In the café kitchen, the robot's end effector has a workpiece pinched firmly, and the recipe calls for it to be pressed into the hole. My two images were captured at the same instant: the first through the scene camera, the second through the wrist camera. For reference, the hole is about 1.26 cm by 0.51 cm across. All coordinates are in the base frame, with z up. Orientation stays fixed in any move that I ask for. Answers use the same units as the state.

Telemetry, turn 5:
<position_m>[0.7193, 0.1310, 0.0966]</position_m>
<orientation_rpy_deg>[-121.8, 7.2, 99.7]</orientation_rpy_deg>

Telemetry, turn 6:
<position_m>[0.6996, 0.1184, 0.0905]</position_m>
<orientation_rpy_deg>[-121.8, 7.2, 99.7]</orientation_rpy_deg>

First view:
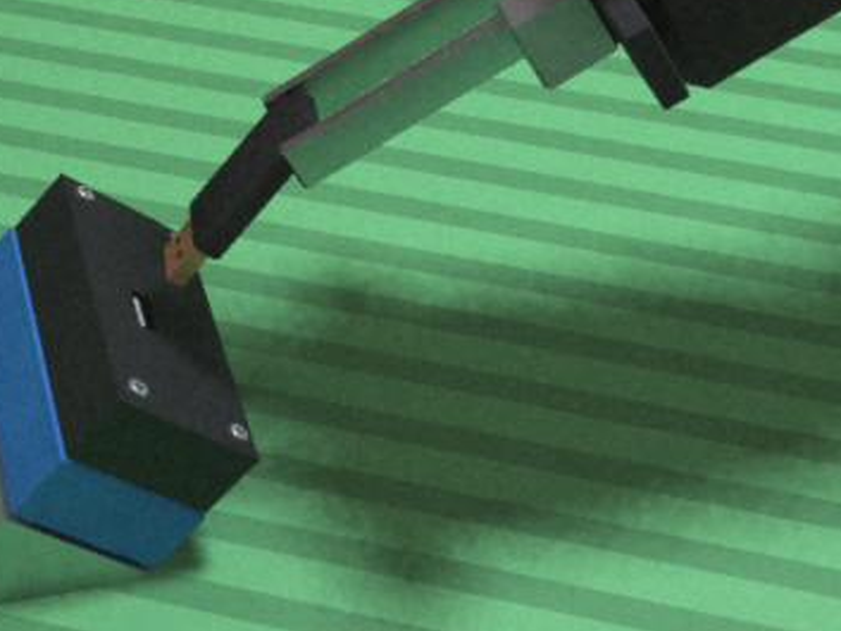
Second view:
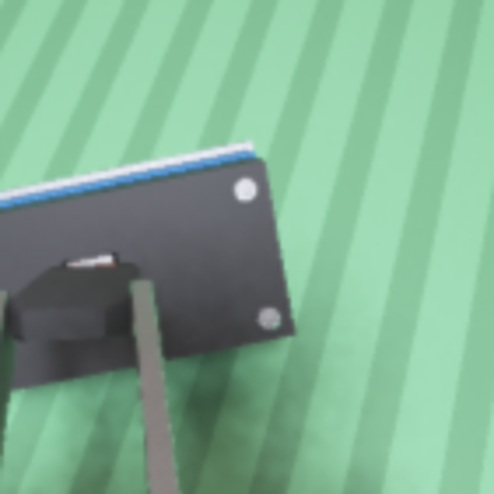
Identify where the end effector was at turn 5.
[0.7193, 0.1310, 0.0966]

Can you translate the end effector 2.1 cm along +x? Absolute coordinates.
[0.7206, 0.1184, 0.0905]
